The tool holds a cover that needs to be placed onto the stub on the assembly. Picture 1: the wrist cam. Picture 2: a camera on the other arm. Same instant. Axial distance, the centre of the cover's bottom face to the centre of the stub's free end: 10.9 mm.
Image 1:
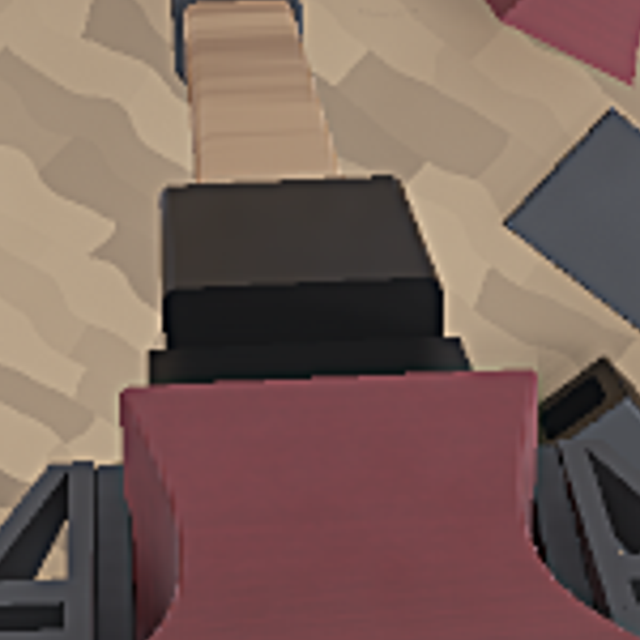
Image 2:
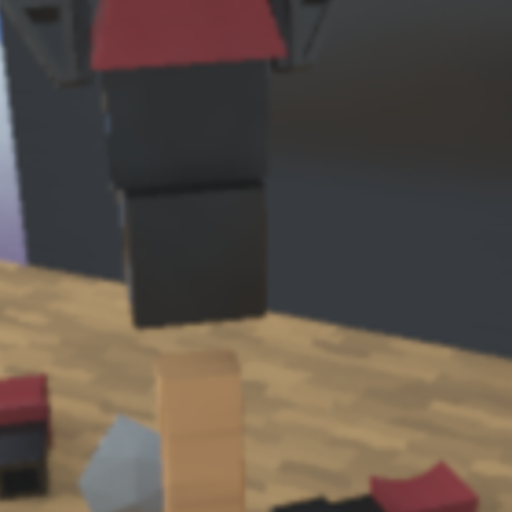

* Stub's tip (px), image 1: [273, 222]
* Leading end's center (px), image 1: [282, 271]
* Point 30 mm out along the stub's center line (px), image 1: [302, 375]
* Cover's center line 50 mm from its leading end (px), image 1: [347, 618]
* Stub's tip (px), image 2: [197, 364]
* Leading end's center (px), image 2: [194, 303]
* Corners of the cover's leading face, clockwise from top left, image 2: [126, 288], [250, 278], [269, 319], [133, 331]
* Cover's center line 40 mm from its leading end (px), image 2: [182, 48]
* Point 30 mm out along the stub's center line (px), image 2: [189, 188]
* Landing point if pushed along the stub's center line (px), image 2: [197, 364]
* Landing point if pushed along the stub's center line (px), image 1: [273, 222]
